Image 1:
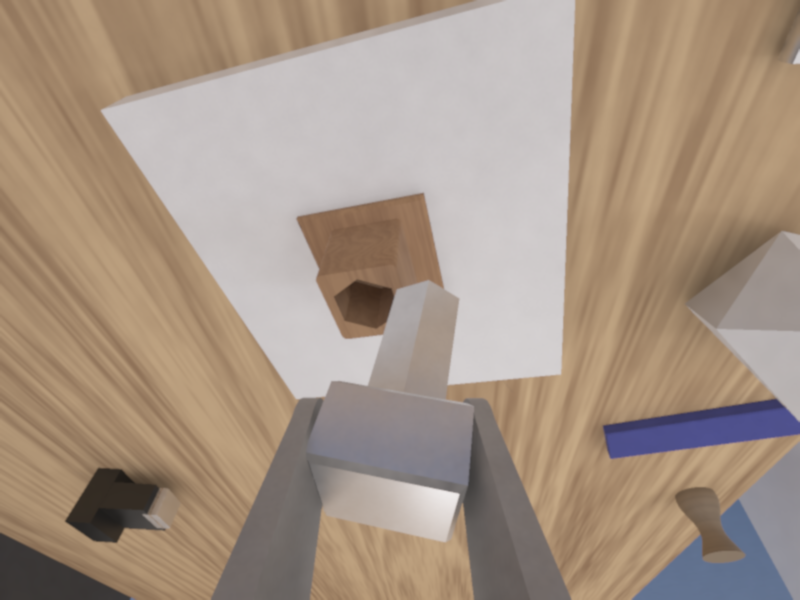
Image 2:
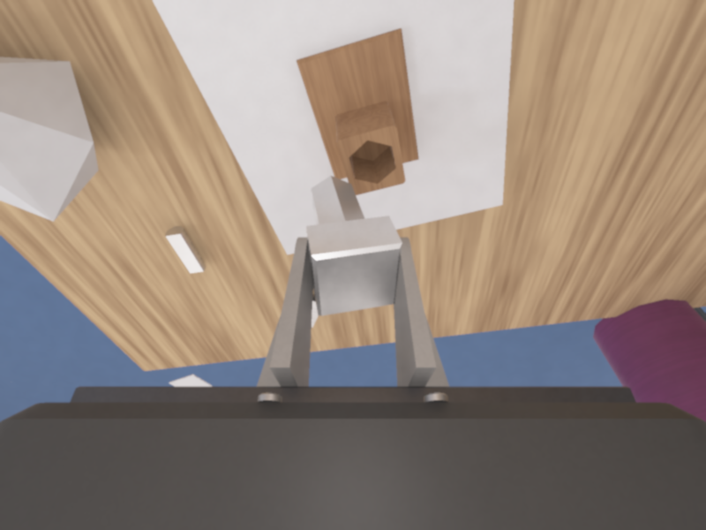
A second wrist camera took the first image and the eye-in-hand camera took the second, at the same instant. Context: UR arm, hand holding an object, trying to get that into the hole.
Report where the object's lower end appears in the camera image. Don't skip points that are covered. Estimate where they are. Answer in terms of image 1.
(426, 306)

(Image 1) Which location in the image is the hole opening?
(367, 305)

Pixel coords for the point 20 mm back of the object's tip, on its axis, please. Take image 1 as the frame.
(412, 372)

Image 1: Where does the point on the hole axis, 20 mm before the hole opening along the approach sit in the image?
(357, 362)

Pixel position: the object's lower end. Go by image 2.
(331, 196)

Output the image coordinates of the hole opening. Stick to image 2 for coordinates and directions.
(372, 163)

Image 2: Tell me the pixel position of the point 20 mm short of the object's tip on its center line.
(341, 227)

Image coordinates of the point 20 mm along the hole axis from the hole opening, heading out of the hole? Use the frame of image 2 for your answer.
(378, 192)

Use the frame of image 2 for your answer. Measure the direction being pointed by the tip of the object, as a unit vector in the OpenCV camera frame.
[-0.20, -0.66, 0.72]

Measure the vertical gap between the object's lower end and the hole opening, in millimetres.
9

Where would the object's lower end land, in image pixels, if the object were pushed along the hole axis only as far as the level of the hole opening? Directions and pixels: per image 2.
(331, 183)

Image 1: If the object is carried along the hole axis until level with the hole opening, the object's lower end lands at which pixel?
(427, 284)

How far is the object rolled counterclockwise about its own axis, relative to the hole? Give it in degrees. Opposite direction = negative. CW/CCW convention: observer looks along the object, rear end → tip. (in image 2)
-14

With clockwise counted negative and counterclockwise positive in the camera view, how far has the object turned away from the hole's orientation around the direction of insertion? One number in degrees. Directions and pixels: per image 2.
-14°

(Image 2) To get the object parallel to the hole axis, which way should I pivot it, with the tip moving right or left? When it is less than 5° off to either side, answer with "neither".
right

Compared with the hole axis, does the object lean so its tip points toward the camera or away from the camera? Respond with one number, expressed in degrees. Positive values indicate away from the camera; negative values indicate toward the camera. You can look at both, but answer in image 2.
1

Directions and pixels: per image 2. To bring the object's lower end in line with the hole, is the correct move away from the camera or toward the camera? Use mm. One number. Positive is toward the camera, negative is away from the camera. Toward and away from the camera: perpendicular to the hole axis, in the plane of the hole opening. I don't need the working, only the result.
7

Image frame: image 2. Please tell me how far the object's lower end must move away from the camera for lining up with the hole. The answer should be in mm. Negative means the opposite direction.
-7

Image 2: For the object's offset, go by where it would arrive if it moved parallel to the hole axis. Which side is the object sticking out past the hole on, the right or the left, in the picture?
left

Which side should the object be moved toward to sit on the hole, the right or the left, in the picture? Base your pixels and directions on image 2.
right
